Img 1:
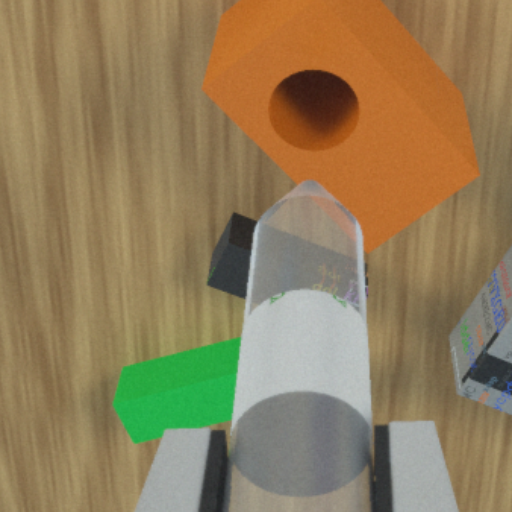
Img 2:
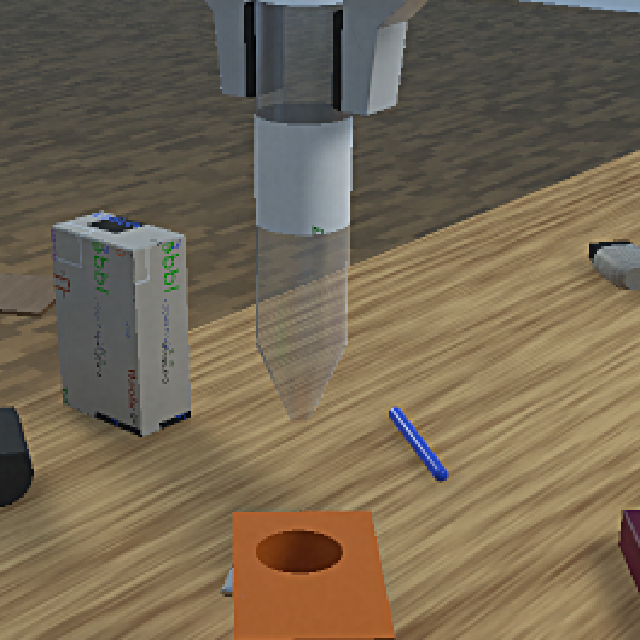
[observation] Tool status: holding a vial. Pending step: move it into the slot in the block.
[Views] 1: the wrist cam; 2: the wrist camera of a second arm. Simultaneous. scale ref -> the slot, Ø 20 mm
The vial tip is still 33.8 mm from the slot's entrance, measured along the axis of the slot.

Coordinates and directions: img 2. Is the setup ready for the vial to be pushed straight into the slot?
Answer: Yes. It's lined up and straight, so guide it straight in.
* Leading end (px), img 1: (309, 190)
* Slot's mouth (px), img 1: (314, 111)
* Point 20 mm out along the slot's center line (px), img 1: (311, 156)
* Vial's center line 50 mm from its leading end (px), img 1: (304, 364)
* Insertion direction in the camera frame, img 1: [-0.05, -0.48, 0.88]
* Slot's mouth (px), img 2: (299, 551)
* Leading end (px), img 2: (300, 416)
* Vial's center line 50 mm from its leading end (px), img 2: (303, 194)
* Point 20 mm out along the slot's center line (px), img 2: (299, 473)
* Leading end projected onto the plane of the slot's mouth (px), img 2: (299, 551)
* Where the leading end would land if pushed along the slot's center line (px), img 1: (314, 110)

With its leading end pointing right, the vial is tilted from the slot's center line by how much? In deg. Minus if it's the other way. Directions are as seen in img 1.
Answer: -0.6

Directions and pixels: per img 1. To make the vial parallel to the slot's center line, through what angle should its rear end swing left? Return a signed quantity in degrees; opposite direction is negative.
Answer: 0.6
